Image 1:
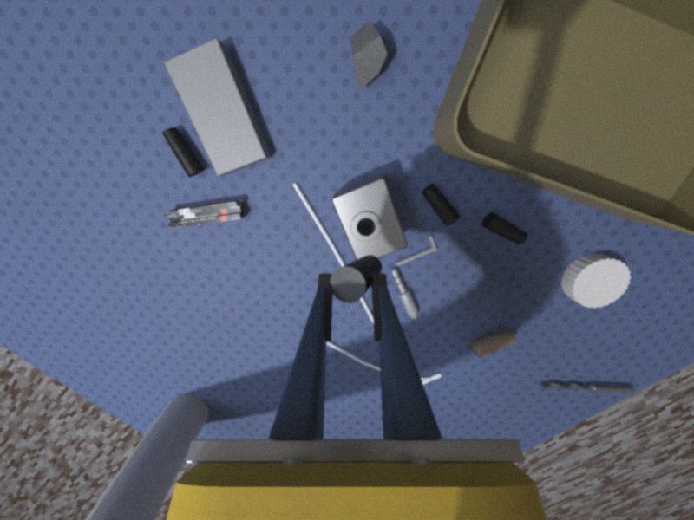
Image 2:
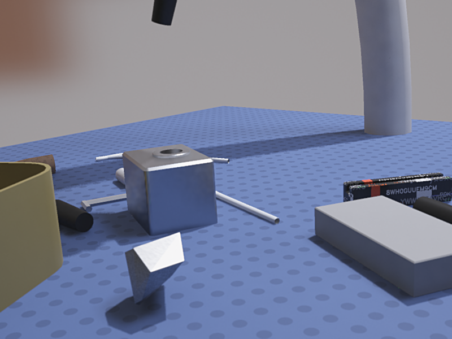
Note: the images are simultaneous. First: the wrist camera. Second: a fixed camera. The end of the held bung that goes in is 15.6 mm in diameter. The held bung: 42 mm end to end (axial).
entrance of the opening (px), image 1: (366, 227)
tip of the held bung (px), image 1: (370, 266)
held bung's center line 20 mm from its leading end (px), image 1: (361, 274)
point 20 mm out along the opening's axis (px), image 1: (366, 232)
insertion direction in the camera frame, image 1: [0.03, -0.34, 0.94]
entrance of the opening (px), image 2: (171, 151)
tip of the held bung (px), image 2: (161, 22)
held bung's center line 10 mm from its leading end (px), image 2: (164, 8)
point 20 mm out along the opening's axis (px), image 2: (168, 123)
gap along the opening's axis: 89 mm
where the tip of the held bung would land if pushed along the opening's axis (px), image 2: (171, 150)
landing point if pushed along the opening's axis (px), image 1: (365, 229)
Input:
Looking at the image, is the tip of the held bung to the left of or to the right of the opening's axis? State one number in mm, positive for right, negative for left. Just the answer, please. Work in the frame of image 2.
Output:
0
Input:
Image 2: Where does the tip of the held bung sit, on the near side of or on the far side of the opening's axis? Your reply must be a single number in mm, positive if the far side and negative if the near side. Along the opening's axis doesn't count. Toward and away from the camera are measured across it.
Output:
2
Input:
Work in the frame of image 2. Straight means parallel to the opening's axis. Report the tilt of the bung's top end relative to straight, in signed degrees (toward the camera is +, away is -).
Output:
+11°
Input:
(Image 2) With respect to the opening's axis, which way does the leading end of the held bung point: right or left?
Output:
left
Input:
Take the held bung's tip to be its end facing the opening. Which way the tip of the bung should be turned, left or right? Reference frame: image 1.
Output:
It should be turned to the left.
